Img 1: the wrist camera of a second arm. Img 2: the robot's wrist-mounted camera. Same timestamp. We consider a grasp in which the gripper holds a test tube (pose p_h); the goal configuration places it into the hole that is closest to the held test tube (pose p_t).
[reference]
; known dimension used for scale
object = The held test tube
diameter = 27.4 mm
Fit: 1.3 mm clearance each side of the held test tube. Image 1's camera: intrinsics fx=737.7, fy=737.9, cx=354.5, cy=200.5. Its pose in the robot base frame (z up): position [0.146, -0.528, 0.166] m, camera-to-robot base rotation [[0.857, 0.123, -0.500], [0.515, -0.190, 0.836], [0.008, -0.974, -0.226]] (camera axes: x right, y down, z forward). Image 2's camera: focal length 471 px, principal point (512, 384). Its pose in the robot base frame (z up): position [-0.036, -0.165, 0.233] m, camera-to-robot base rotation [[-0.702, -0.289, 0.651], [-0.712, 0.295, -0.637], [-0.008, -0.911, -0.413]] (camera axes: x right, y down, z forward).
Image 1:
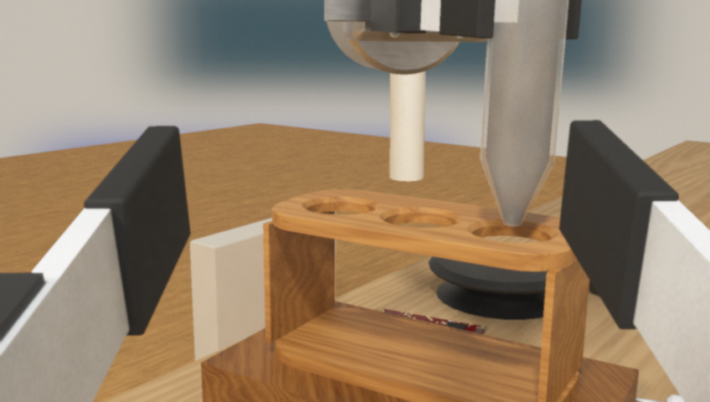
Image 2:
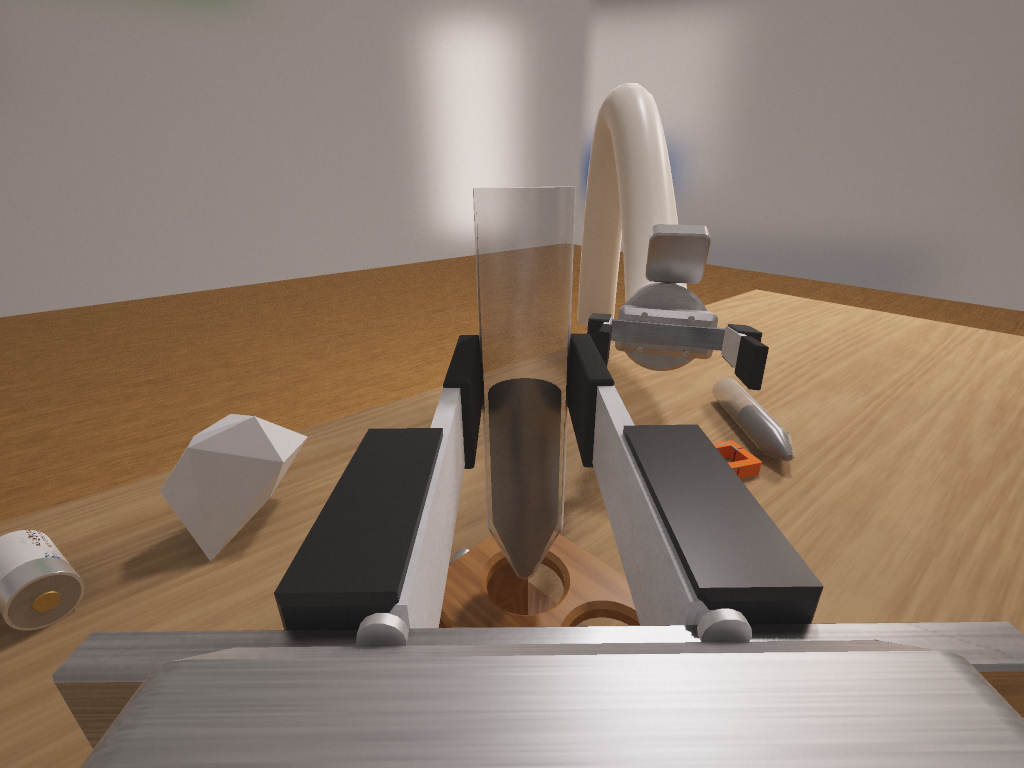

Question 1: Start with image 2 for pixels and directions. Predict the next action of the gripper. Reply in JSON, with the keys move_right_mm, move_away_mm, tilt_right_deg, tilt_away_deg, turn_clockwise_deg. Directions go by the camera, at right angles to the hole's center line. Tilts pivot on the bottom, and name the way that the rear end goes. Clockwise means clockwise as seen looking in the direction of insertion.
{"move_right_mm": 0.0, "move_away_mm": 0.1, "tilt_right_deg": 0, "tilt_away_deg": -1, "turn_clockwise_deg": 0}
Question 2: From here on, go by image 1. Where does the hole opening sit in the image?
(511, 230)
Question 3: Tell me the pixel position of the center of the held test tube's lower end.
(512, 223)
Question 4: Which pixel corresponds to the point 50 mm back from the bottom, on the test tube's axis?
(521, 93)
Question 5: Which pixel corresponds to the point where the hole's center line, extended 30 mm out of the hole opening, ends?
(516, 153)
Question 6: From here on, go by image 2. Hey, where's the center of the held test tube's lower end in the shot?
(525, 572)
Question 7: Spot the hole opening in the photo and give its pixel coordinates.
(525, 577)
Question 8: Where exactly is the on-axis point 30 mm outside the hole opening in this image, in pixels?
(525, 515)
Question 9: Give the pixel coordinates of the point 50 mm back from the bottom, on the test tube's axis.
(524, 459)
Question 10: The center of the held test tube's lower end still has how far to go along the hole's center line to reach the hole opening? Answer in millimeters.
2.6 mm
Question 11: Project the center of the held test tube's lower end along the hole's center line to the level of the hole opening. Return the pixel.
(525, 577)
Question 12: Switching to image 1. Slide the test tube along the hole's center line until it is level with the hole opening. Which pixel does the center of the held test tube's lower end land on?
(511, 230)
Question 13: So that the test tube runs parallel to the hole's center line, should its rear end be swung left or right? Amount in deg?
Left, 0.9°
